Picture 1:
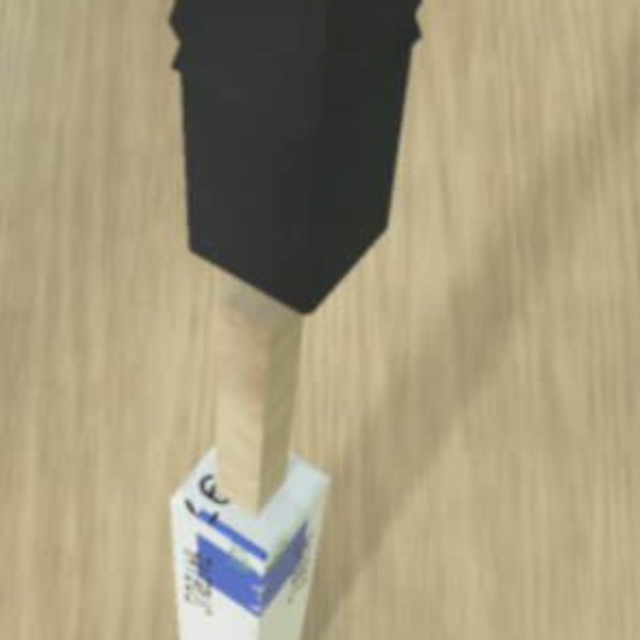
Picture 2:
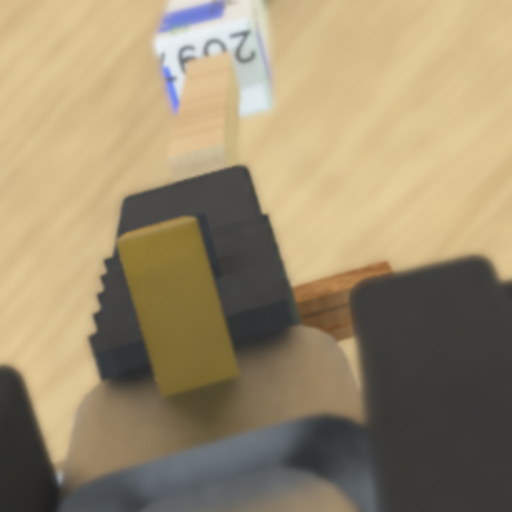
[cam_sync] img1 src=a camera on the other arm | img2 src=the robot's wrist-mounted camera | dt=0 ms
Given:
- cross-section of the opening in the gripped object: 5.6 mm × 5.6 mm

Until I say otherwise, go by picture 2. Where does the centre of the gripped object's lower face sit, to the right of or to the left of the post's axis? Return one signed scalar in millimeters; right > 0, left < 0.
0.5

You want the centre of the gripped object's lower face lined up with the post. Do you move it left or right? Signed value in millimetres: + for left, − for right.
0.5
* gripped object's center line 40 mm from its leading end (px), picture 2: [221, 481]
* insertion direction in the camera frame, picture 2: [-0.03, -0.23, 0.97]
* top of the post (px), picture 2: [202, 177]
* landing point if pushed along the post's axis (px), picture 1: [282, 308]
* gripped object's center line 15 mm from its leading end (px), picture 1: [296, 74]
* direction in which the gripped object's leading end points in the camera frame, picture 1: [-0.01, 0.47, 0.88]
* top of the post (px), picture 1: [262, 290]
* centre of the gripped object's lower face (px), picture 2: [200, 240]
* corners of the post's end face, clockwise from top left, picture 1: [254, 251], [308, 284], [270, 330], [216, 296]
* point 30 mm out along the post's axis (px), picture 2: [183, 333]
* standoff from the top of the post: 9.3 mm
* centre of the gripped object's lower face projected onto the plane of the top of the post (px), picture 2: [205, 200]
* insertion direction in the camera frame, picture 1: [-0.03, 0.35, 0.93]
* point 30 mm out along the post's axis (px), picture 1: [279, 9]

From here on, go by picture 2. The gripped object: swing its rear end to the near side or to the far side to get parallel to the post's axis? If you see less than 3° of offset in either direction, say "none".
far side

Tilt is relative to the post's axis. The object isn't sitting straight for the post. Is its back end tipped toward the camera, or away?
Toward
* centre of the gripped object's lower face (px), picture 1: [288, 238]

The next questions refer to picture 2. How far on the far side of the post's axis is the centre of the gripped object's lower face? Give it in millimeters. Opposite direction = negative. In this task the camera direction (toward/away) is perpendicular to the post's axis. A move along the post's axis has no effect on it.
2.2

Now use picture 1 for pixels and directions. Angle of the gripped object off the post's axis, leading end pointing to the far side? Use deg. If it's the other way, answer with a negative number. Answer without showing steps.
-7

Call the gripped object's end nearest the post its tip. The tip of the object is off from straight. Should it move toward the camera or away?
away
